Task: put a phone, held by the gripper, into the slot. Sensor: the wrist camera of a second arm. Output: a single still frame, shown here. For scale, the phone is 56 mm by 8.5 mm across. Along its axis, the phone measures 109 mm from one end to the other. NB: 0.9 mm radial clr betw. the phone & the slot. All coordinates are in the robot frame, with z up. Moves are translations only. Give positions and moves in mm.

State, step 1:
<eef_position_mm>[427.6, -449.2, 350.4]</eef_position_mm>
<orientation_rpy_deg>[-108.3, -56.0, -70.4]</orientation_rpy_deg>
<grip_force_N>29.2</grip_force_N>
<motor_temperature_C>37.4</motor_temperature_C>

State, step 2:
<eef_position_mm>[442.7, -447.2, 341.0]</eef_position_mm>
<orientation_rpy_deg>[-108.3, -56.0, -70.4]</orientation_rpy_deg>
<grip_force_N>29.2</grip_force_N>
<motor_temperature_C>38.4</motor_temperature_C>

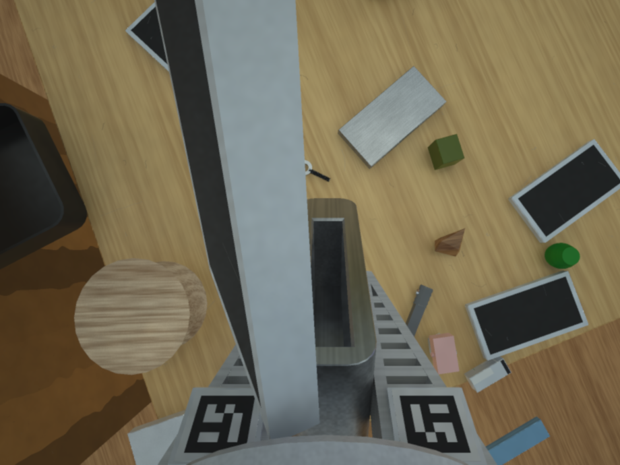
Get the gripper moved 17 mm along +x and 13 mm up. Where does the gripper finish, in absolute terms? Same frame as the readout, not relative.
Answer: [459.7, -447.2, 354.0]
